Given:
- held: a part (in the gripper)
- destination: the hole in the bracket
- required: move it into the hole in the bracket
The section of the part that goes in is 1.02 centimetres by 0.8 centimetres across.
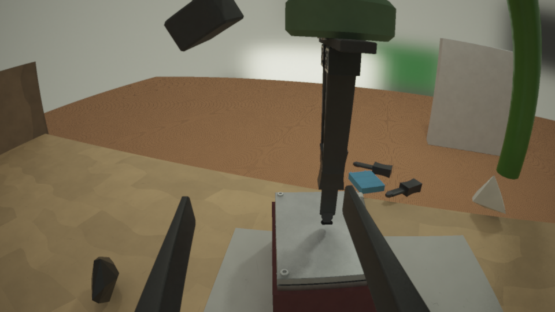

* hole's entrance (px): (326, 222)
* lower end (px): (326, 221)
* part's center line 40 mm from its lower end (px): (330, 181)
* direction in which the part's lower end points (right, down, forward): [-0.01, 0.91, 0.41]
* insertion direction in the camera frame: [-0.01, 0.91, 0.41]
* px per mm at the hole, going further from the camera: 0.7
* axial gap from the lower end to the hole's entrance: 6.2 mm
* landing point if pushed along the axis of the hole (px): (326, 226)
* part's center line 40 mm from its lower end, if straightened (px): (330, 181)
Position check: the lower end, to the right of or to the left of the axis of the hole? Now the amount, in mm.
left, 0.3 mm
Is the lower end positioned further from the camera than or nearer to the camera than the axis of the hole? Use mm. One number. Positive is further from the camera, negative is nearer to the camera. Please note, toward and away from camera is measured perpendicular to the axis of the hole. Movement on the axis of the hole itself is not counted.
-6.5
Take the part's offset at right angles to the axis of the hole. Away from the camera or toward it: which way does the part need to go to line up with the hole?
away
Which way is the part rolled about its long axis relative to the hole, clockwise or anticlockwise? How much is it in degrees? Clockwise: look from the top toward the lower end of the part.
Unclear from this view: somewhere between 9.0 degrees clockwise and 26.0 degrees anticlockwise. A closer look or another angle would help.
